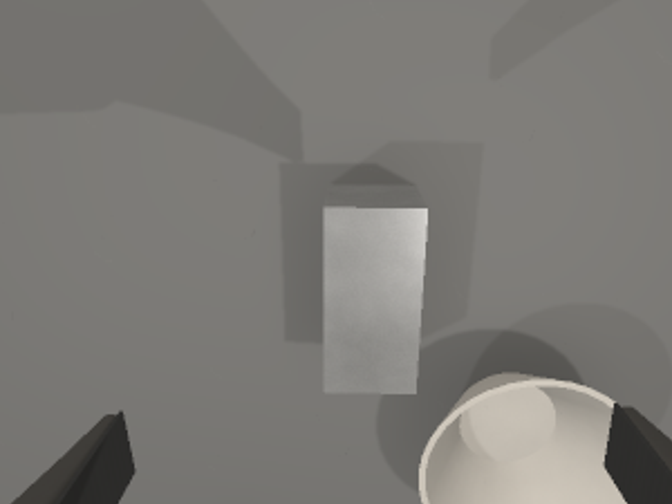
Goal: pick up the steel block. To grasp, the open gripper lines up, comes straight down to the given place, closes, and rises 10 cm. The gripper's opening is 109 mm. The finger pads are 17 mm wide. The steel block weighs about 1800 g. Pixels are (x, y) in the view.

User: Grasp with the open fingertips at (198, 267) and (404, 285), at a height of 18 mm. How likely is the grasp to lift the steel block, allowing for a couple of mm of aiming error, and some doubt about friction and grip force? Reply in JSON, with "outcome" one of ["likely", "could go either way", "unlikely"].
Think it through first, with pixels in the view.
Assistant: Way in: a finger hits the steel block at (408, 327).
Answer: {"outcome": "unlikely"}
